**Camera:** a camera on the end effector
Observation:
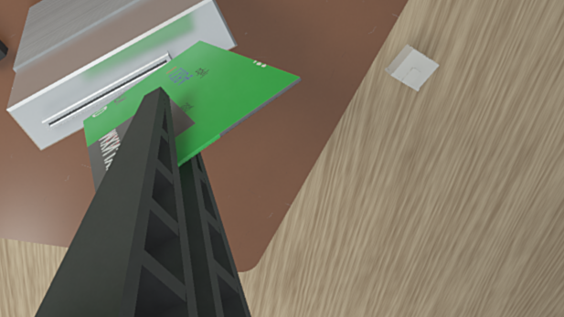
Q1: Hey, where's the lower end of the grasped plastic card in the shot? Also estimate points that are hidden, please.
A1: (142, 81)

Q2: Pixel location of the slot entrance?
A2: (107, 93)

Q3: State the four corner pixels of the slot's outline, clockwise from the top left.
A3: (50, 122), (163, 61), (165, 63), (52, 124)

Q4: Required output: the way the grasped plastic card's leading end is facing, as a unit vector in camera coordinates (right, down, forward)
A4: [-0.20, -0.22, 0.95]

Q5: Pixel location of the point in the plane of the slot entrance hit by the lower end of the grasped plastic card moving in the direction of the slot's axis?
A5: (140, 72)

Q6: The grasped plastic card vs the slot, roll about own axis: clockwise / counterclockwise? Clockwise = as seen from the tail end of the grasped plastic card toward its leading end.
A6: Counterclockwise

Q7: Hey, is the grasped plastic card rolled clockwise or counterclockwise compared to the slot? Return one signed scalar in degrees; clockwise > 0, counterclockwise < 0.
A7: -2

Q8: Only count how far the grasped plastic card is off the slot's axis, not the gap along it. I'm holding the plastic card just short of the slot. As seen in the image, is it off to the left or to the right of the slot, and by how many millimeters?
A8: To the right, 14.1 mm

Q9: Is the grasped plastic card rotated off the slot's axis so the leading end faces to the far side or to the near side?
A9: Far side

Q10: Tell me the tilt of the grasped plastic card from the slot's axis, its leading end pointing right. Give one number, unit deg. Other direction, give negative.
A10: -5

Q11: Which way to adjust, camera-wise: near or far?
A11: Far.

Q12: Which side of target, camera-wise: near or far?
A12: Near.

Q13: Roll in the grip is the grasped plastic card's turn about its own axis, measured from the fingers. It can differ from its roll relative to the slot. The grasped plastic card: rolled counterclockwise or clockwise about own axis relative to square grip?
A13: Clockwise
